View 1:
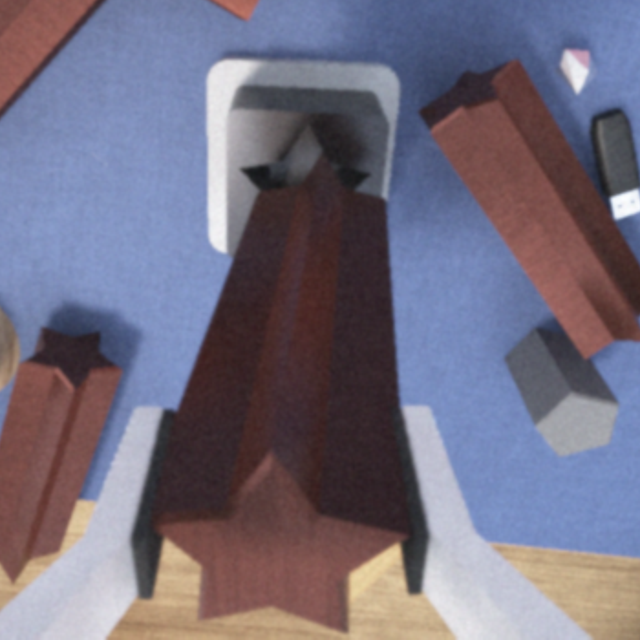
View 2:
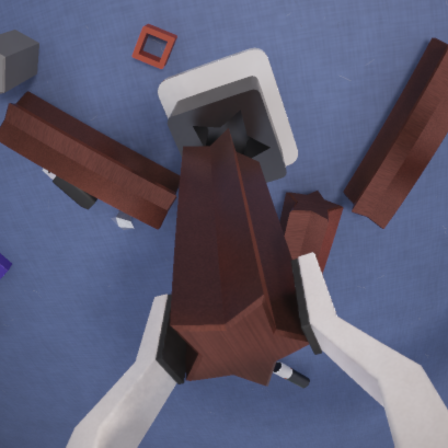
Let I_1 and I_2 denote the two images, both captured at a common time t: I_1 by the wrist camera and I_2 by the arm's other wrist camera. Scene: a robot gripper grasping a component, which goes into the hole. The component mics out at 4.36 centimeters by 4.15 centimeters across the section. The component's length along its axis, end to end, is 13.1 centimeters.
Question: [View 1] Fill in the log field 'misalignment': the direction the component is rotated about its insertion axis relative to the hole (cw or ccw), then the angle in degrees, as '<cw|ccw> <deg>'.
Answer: ccw 2

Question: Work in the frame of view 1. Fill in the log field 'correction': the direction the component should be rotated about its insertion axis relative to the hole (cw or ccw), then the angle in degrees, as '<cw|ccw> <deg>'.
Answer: cw 2

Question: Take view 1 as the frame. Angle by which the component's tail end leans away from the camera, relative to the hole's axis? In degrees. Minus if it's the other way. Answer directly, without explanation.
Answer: -1

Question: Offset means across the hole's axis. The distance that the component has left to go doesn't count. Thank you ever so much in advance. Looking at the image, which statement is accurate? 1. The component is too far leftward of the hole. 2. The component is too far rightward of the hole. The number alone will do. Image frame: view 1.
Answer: 2

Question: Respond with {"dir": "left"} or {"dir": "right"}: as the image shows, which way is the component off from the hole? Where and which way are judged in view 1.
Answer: {"dir": "right"}

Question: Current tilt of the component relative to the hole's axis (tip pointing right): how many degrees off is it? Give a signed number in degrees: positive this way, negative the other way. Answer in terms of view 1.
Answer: 6

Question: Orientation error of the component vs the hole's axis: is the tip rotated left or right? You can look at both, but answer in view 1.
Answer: right

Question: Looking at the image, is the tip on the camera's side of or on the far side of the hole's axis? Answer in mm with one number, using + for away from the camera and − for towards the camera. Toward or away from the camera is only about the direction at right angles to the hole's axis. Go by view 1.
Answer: 0.5
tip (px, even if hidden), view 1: [321, 212]
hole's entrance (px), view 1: [304, 190]
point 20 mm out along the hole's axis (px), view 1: [305, 214]
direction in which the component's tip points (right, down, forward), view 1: [0.07, -0.42, 0.91]
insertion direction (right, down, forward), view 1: [-0.03, -0.42, 0.91]
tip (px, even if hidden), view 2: [218, 164]
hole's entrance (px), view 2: [228, 148]
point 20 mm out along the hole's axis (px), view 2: [227, 163]
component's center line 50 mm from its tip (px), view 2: [223, 210]
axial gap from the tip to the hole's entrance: 18.0 mm
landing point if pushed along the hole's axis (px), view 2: [220, 151]
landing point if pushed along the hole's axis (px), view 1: [319, 191]

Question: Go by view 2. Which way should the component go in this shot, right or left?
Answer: It should go right.

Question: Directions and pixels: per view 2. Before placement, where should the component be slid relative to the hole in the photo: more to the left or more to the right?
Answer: It should be slid more to the right.

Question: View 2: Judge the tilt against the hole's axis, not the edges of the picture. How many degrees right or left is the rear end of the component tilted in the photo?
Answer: 5° right.
